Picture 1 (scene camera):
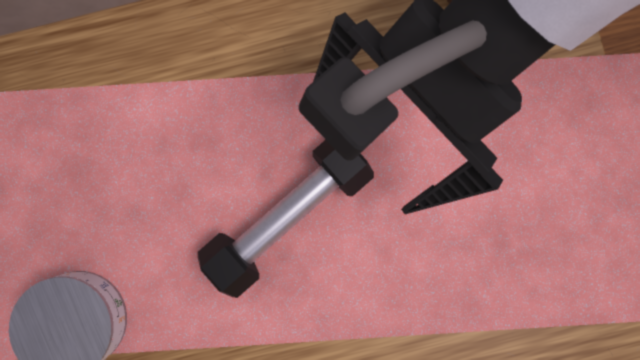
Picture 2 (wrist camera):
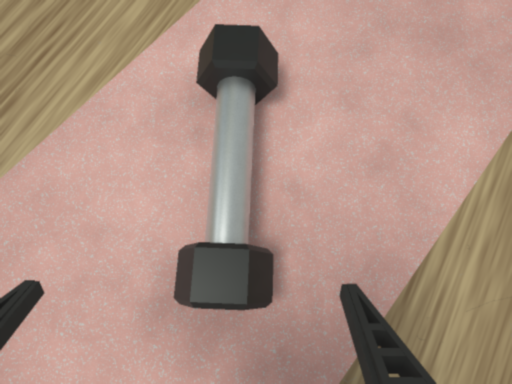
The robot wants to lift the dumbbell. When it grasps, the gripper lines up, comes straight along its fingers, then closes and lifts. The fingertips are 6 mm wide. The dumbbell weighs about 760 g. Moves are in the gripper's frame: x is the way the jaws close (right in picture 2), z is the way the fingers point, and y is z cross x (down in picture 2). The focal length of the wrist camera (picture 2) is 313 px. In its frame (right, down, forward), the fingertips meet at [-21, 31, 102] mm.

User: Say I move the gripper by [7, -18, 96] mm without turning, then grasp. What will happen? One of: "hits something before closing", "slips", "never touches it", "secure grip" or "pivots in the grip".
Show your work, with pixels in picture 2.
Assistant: Open fingertips: [145, 135] and [317, 137]
Their height above the table: 35 mm
Way in: clear.
The fingers overlap it by 2 mm from their tips.
They meet a corner or a slope.
That's too steep for friction to hold.
Answer: slips

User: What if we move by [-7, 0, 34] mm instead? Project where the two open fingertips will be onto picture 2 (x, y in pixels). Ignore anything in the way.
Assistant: [75, 225] and [305, 227]

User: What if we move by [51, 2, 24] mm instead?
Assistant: [210, 245] and [455, 248]
